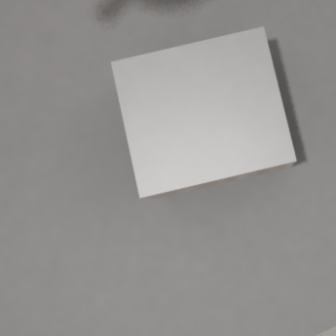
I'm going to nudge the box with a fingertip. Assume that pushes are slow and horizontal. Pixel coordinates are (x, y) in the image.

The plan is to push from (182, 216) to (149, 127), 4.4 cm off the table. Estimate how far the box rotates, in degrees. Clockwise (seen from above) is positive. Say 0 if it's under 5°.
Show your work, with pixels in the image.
In the image, it goes mostly up.
The center of mass is at (207, 119).
The push's line passes left of the center of mass.
Pushing up, left of the center of mass, turns it clockwise.
Answer: 35
